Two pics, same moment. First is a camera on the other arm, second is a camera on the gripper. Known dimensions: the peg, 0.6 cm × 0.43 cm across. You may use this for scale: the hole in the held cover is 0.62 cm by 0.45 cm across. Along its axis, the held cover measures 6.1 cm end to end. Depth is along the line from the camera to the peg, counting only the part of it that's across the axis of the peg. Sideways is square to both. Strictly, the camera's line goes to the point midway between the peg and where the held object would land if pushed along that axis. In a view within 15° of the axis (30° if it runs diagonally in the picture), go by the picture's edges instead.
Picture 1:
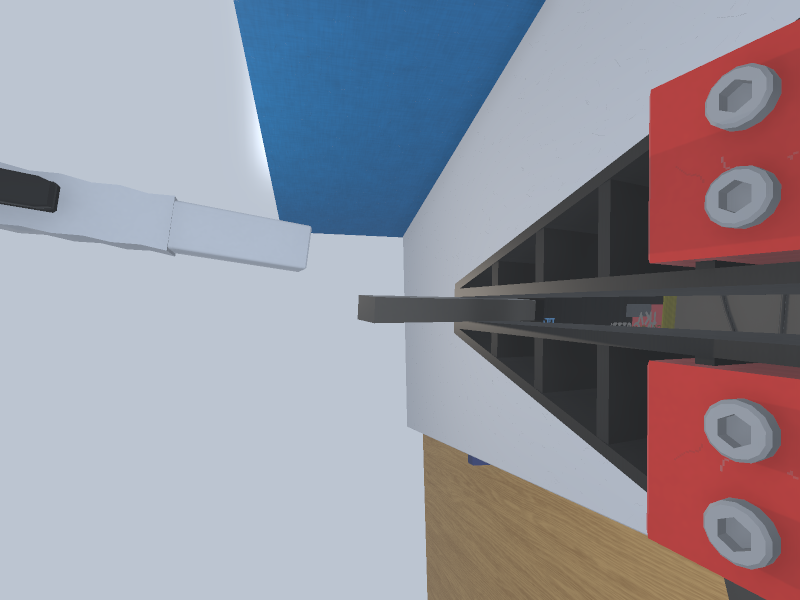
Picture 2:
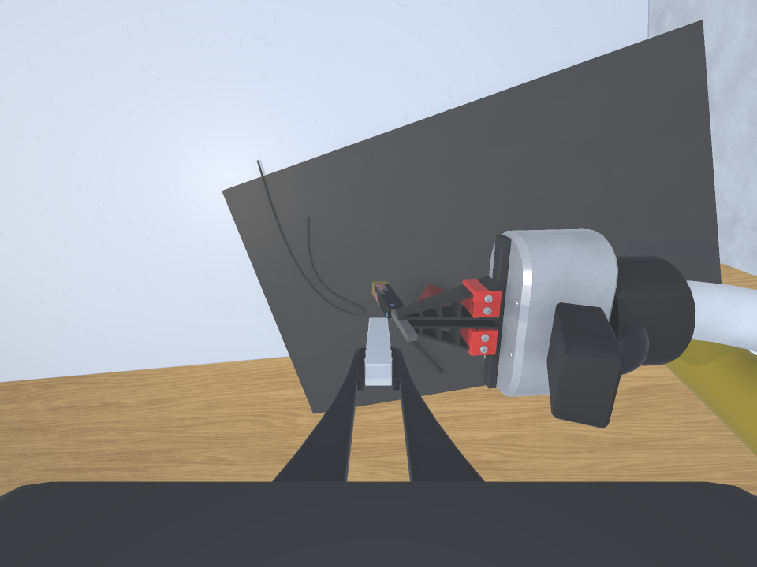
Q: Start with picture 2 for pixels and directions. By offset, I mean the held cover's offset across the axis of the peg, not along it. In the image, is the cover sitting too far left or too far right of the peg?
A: Left
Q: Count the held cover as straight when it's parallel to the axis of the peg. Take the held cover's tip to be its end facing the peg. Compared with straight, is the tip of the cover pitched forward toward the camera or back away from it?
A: The tip is pitched back away from the camera.
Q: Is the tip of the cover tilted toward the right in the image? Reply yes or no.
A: yes
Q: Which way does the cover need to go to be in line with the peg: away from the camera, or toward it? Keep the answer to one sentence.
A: It needs to go away from the camera.
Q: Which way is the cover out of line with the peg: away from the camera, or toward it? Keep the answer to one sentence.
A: It is out of line toward the camera.
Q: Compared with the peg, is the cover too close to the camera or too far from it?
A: Too close
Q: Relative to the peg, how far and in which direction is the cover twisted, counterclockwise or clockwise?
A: It's twisted 3° counterclockwise.
